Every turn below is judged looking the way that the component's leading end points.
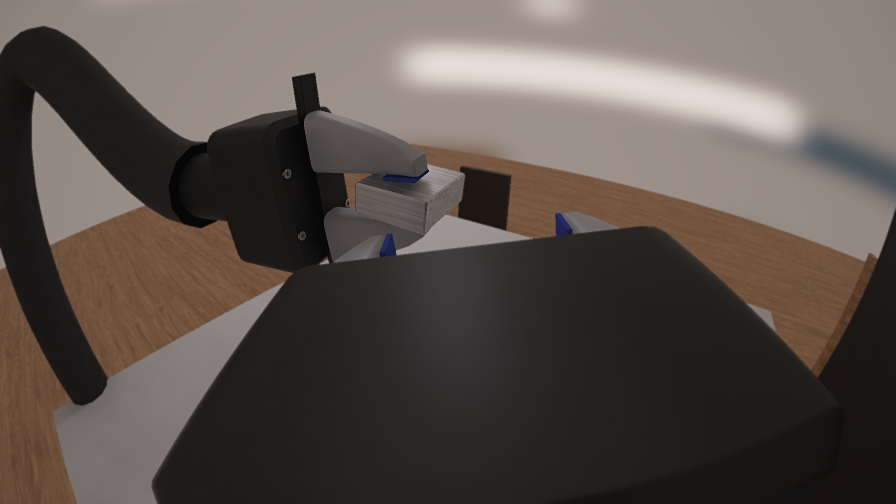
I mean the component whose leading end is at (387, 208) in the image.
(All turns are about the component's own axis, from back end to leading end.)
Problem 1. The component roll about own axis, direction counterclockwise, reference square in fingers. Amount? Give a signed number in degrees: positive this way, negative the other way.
9.8
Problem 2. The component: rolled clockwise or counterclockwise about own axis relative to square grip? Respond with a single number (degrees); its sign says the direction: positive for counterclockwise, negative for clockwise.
9.8
